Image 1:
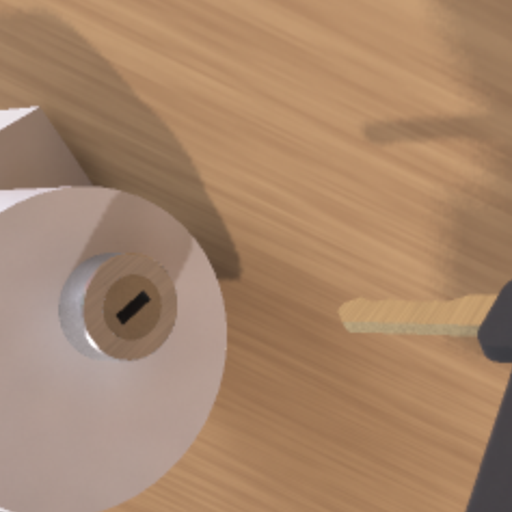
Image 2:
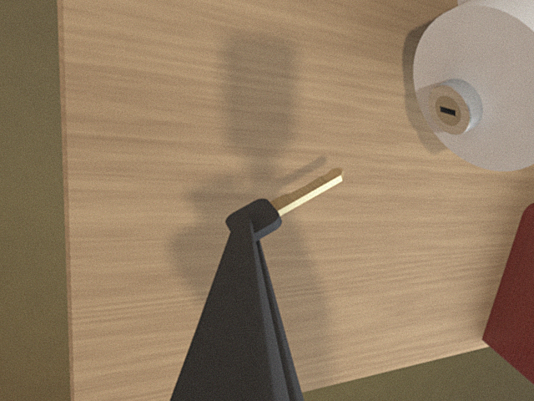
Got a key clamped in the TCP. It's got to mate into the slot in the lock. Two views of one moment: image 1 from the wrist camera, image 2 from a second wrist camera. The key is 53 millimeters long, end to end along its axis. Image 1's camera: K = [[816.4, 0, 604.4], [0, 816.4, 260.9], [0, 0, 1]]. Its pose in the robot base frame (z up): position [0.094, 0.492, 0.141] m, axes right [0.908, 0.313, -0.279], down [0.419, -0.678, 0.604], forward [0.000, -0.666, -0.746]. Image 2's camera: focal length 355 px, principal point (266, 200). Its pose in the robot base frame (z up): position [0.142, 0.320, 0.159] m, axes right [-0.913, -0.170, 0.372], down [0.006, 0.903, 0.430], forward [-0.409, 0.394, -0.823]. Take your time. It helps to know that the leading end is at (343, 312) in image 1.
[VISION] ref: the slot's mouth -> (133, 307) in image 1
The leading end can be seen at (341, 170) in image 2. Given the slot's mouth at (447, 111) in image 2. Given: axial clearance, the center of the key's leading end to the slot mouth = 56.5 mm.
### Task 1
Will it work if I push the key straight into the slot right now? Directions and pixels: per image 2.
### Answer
Yes. It's lined up and straight, so push it straight in.
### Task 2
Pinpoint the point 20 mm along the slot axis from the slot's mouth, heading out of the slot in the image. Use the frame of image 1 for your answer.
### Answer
(202, 309)
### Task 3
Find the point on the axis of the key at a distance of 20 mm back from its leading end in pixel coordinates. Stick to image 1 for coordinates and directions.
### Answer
(431, 314)
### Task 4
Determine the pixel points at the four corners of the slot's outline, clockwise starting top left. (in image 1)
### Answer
(114, 315), (143, 289), (150, 299), (122, 325)
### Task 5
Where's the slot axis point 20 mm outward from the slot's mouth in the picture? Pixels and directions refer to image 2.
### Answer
(411, 131)
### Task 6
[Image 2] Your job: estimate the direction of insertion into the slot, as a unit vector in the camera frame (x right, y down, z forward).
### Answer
[0.87, -0.48, 0.14]
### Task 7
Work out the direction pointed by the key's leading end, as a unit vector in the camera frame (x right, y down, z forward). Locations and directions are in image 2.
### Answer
[0.86, -0.48, 0.14]
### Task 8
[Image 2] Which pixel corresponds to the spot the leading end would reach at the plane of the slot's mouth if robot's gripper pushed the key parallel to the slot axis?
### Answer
(447, 111)
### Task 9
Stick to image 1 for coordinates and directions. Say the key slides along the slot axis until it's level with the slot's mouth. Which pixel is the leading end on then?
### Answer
(132, 306)
